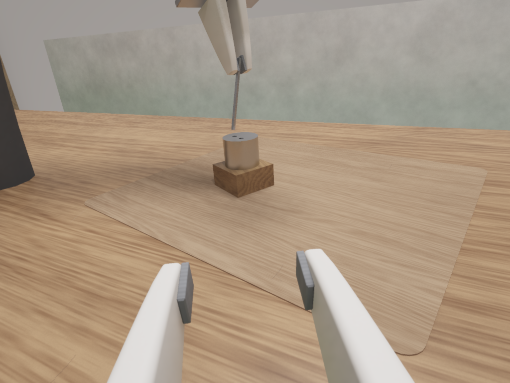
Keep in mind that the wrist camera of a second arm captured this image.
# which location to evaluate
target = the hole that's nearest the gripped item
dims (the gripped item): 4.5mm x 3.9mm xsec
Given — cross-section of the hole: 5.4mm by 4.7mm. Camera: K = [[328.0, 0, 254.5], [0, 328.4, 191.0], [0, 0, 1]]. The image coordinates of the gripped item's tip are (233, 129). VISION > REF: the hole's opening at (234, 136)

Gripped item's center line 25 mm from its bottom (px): (235, 104)
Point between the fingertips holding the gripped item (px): (239, 72)
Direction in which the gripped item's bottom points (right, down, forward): [-0.11, 0.95, 0.29]
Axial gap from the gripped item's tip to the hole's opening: 6.2 mm
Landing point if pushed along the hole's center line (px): (233, 135)
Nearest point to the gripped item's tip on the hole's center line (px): (234, 130)
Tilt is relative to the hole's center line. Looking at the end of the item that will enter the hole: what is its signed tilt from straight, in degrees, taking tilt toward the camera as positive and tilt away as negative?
6°
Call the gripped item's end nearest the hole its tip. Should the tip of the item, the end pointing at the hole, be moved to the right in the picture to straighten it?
Yes
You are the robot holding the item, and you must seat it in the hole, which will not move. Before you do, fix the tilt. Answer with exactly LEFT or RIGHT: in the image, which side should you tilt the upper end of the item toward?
LEFT
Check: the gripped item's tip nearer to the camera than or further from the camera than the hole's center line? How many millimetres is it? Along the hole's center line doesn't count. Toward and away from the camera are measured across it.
Can't tell exactly from this view: somewhere between 6.0 mm nearer and 11.0 mm further. I'd look again from closer, or from another side.
